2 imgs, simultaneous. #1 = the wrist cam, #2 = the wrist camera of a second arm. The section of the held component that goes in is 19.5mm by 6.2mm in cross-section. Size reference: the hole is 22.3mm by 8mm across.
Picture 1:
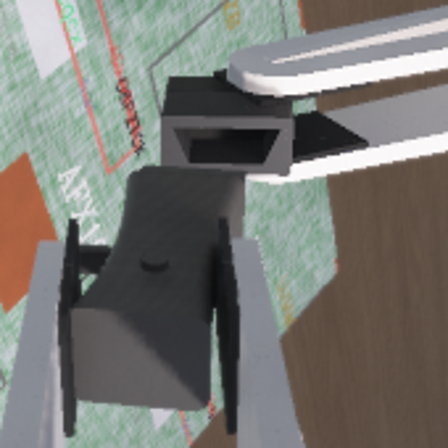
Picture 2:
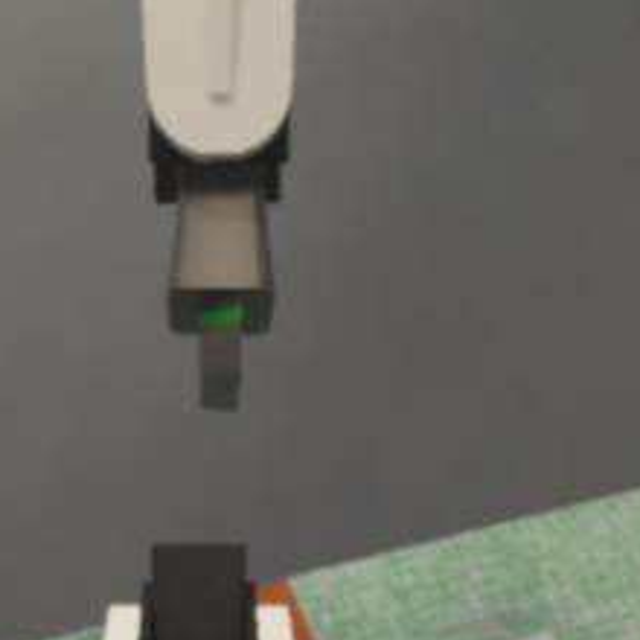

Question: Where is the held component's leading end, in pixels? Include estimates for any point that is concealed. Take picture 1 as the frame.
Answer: (195, 181)
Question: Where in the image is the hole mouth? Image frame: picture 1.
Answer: (226, 146)
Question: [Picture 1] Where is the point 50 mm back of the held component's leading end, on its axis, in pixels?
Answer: (150, 320)
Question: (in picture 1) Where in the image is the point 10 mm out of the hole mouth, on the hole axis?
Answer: (225, 166)
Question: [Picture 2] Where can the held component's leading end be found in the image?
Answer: (219, 396)
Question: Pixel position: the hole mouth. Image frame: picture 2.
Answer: (199, 550)
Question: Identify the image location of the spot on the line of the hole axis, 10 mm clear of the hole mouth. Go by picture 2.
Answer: (199, 483)
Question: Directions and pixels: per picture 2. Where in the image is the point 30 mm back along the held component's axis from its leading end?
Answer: (221, 208)
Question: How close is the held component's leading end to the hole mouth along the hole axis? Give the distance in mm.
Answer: 23.9 mm
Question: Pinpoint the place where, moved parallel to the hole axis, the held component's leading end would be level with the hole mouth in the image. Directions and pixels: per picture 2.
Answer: (219, 553)
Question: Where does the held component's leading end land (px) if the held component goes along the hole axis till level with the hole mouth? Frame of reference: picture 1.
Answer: (200, 131)
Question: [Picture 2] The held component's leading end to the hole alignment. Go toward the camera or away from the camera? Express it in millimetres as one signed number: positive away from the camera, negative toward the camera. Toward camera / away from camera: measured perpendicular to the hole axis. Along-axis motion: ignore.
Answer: -5.4
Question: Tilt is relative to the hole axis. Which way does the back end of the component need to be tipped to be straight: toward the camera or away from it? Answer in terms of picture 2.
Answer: The back end needs to be tipped toward the camera.
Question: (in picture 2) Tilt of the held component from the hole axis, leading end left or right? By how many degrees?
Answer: left, 1°
